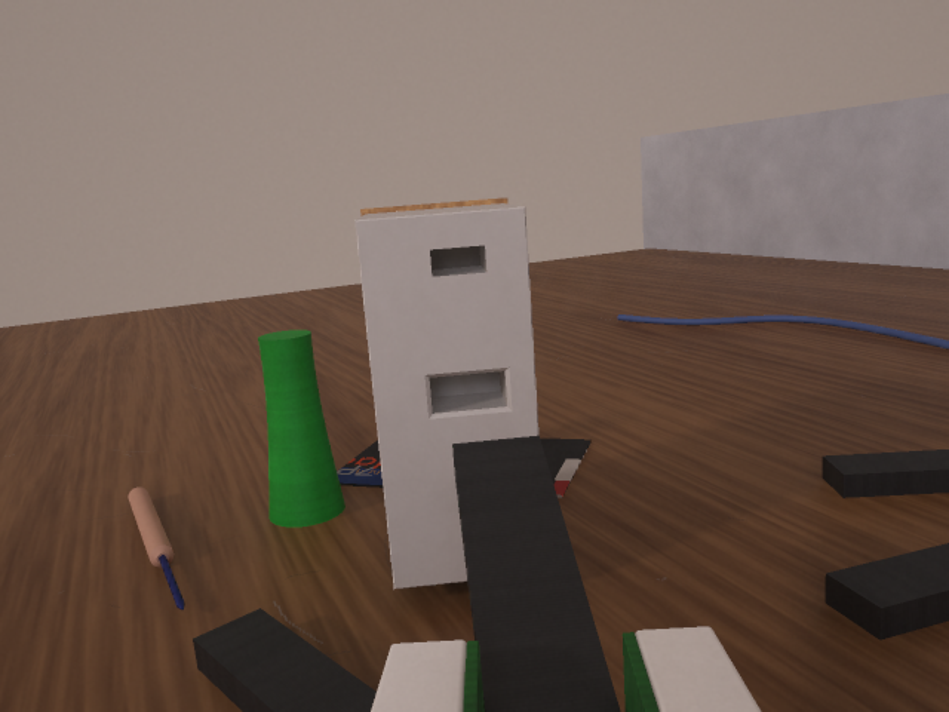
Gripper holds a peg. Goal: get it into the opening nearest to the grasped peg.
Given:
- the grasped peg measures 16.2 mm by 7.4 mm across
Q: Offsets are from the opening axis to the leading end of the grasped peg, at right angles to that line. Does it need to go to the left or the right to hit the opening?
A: left
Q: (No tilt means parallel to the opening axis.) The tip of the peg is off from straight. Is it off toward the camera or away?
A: toward
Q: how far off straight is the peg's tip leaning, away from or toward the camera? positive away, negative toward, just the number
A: -17°
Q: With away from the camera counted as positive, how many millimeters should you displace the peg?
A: -4.1 mm
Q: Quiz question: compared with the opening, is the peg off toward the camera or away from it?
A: Away from it
